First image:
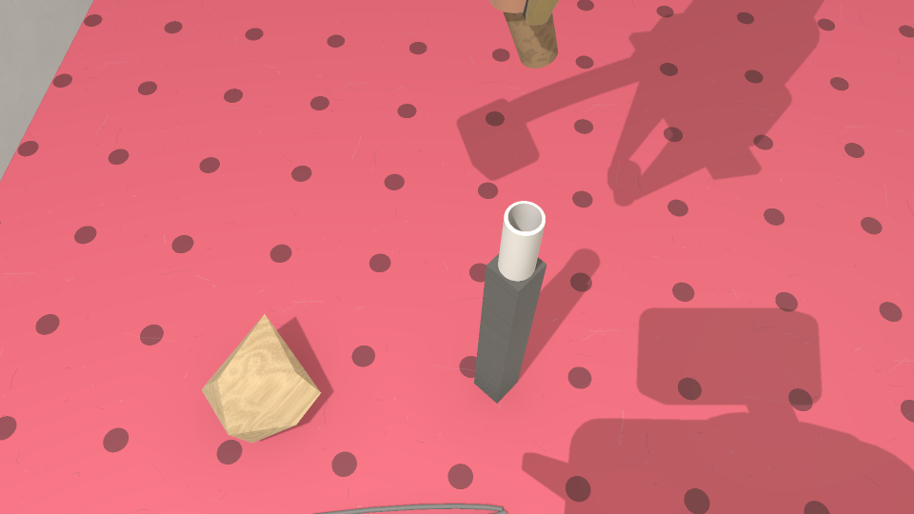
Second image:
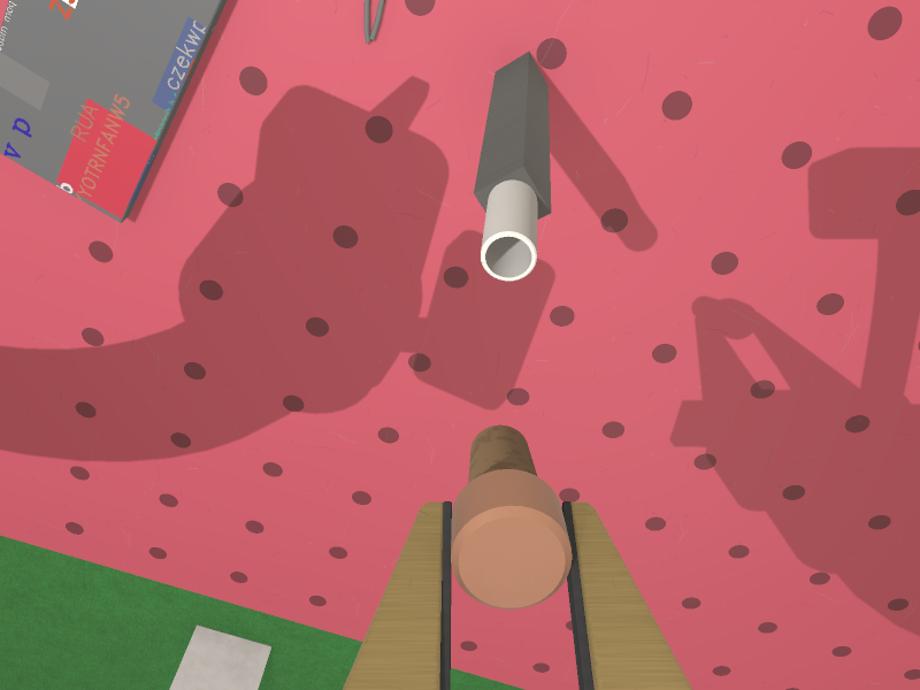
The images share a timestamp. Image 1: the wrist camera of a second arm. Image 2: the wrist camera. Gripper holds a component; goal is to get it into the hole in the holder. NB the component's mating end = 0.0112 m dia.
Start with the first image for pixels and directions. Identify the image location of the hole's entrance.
(525,217)
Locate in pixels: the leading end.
(538,53)
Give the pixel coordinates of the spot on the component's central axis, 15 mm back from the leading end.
(527,7)
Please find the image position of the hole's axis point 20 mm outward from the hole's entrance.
(531,182)
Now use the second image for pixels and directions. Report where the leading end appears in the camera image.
(499,451)
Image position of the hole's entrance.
(508,257)
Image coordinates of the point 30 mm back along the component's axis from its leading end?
(511,558)
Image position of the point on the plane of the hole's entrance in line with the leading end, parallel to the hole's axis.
(513,244)
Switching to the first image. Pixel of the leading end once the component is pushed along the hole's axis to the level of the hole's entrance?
(513,217)
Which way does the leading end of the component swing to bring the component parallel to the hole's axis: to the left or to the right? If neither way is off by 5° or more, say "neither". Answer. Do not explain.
Left
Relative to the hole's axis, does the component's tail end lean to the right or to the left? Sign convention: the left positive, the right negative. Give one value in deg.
17
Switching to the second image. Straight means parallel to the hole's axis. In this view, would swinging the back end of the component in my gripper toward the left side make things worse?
No
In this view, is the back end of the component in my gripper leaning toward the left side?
No
